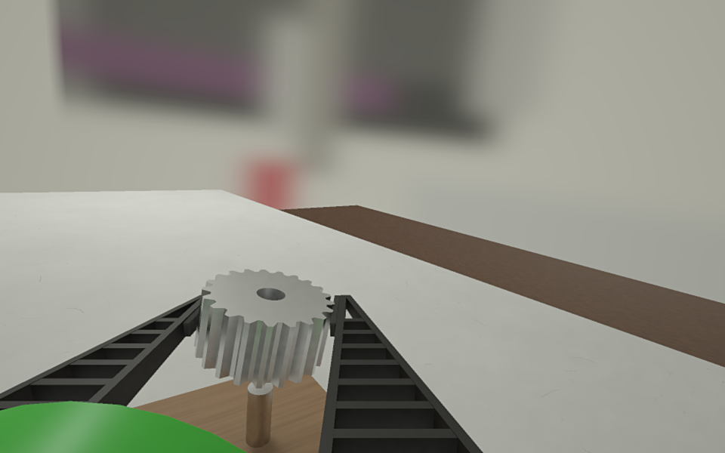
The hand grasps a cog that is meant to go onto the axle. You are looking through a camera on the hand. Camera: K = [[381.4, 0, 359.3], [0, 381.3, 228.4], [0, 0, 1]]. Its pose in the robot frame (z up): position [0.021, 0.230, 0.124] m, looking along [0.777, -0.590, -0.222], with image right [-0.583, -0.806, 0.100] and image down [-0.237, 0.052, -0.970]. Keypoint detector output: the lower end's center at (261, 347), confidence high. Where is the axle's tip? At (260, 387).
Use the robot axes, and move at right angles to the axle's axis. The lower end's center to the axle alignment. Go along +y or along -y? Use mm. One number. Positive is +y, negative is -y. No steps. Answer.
-0.6
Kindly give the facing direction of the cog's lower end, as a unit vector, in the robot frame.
[0.07, 0.10, -0.99]
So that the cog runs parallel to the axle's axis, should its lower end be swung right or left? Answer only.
right
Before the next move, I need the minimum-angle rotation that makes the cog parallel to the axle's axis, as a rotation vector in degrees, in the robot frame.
[-6, 4, 0]
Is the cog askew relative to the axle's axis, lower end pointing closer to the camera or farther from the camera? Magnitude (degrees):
farther, 2 degrees
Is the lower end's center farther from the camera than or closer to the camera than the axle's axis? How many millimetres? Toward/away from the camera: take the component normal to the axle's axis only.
closer, 0.5 mm
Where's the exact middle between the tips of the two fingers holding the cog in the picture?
(275, 300)
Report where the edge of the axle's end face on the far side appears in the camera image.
(260, 379)
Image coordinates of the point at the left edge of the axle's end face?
(247, 387)
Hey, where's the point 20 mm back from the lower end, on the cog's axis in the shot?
(270, 297)
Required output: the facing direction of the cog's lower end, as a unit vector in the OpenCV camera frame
[-0.22, 0.95, 0.22]
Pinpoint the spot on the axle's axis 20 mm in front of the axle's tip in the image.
(262, 338)
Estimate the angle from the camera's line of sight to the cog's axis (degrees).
58 degrees
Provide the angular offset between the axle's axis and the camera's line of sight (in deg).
54 degrees
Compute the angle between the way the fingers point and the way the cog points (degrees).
90 degrees
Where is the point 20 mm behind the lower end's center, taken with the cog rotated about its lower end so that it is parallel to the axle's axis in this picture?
(263, 296)
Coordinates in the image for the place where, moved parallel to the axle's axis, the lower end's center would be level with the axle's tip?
(259, 388)
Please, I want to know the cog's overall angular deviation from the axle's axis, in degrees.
7 degrees
